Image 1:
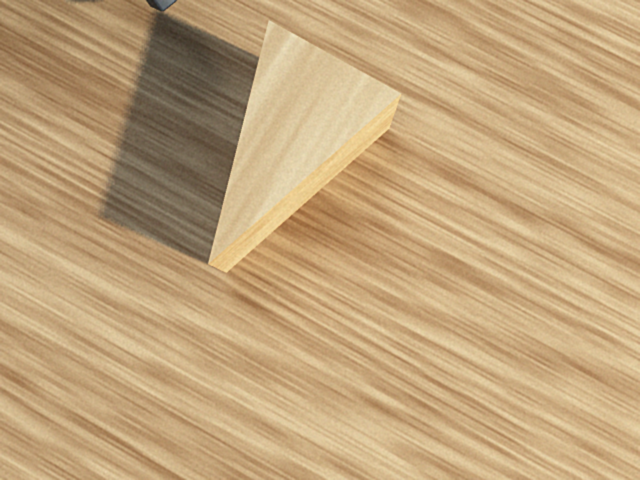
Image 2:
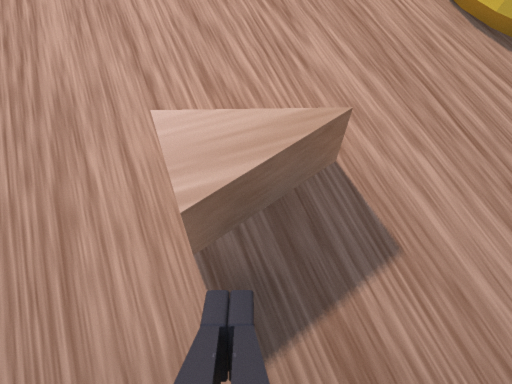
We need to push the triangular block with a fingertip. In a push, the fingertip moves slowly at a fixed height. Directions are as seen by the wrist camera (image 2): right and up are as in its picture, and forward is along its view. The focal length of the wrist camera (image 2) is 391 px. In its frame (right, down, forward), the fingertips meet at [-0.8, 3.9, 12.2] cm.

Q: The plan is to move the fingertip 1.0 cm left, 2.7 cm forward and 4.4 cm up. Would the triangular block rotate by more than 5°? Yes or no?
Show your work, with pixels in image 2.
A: The push goes from [230, 316] to [209, 178].
In image 2, it goes mostly up.
The center of mass is at [232, 167]. Projected to the push's height, it's at [232, 154].
The push's line passes left of the center of mass.
Pushing up, left of the center of mass, turns it clockwise.
Answer: Yes

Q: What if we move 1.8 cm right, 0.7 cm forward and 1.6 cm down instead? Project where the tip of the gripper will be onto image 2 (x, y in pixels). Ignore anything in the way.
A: [286, 358]

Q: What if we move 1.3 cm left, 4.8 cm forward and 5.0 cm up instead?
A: [207, 166]
